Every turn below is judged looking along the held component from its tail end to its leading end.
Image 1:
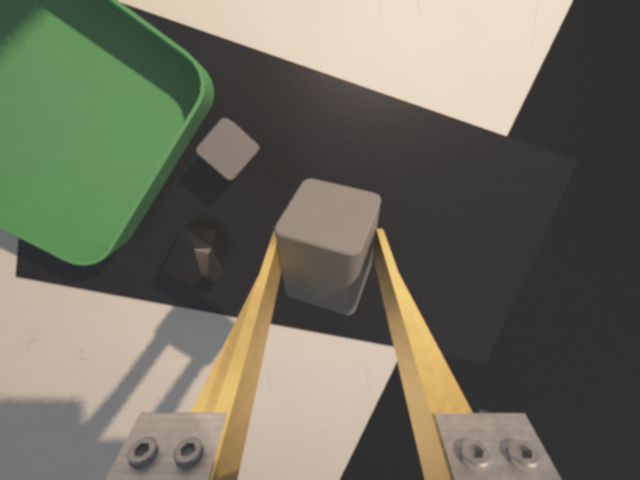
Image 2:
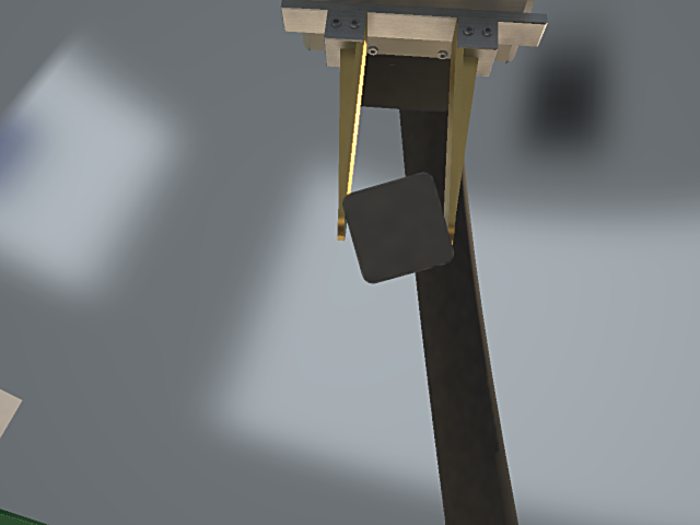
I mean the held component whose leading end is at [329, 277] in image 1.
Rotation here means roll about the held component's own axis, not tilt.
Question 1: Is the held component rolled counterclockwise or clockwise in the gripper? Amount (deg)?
Clockwise, 20 degrees
